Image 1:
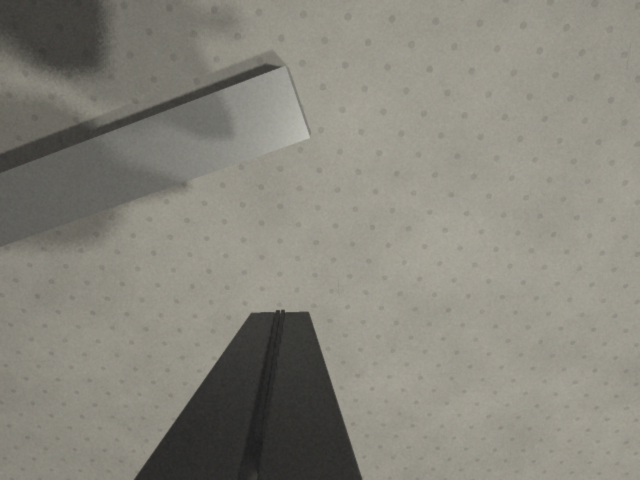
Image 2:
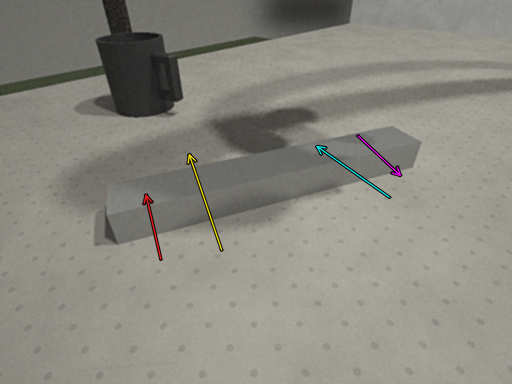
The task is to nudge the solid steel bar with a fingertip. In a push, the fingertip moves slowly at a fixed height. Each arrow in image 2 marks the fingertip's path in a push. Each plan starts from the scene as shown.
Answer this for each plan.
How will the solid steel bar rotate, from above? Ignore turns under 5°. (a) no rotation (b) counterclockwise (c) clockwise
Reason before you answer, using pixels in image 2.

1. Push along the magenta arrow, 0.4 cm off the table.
Center of mass: [279, 174]
Path: [357, 135] to [400, 175]
Looking along the push, its line passes 9.8 cm left of the center of mass.
Pushing on the left turns it clockwise.
Answer: c

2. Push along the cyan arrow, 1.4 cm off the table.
Center of mass: [279, 174]
Path: [389, 197] to [317, 146]
Looking along the push, its line passes 5.0 cm right of the center of mass.
Pushing on the right turns it counterclockwise.
Answer: b
